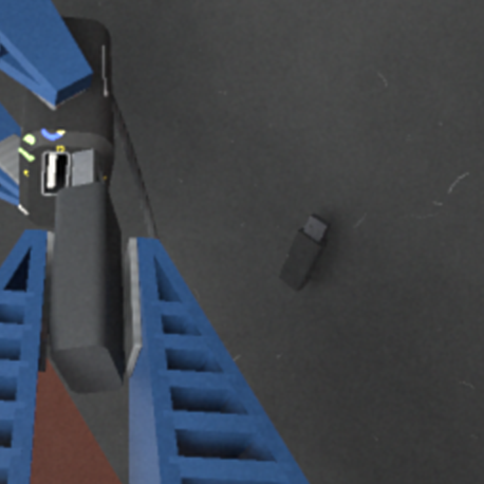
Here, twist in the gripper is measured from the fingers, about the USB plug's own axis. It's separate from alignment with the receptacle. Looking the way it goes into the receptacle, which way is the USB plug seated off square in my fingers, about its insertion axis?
Counterclockwise

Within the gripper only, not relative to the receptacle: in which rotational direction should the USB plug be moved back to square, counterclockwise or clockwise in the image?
Clockwise

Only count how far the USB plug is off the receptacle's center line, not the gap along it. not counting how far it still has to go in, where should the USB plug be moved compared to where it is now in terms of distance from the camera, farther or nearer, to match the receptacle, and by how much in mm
farther, 6 mm

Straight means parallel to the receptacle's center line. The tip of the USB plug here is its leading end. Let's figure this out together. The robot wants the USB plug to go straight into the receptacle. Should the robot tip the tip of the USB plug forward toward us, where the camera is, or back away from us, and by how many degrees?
Forward toward us, 2.5 degrees.

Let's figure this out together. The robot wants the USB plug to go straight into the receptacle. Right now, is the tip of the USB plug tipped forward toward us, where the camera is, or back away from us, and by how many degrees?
Back away from us, 2.5 degrees.

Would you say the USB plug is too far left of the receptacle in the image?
No

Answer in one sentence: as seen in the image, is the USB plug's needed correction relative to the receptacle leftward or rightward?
Its needed correction is leftward.

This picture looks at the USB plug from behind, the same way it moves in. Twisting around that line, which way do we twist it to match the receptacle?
Clockwise.

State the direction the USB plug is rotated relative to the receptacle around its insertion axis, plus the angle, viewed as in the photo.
counterclockwise, 20.1°

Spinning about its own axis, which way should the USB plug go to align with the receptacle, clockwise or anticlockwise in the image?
It should go clockwise.
